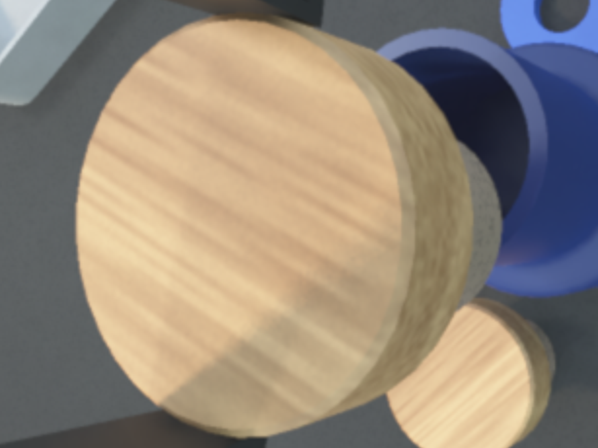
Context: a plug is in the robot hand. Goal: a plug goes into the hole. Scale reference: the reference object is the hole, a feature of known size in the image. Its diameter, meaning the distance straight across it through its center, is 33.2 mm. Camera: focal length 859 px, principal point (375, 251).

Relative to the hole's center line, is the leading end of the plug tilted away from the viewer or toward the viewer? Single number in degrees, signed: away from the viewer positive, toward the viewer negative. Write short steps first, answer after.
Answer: If it were straight, the plug would be seen about 27° from end-on
It's seen about 27° from end-on
Its back end leans 27 - 27 = 0°
=> 0
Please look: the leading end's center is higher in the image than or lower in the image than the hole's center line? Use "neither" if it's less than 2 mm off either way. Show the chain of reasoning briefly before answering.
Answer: Leading end at (408, 226), hole at (429, 151)
Gap along the axis ≈ 7.2 mm
Pushed straight in, it lands at (428, 226)
Its miss has a component of 74.5 px toward the bottom of the picture
Scale that way ≈ 6.29 px/mm
Offset = 74.5 / 6.29 = 11.8 mm
=> Lower
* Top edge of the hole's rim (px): (439, 46)
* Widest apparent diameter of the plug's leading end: 197 px
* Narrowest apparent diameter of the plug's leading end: 175 px
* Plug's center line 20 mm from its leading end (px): (340, 226)
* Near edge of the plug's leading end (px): (500, 236)
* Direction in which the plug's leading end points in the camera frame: [0.48, -0.03, 0.88]
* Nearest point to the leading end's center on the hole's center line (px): (409, 148)
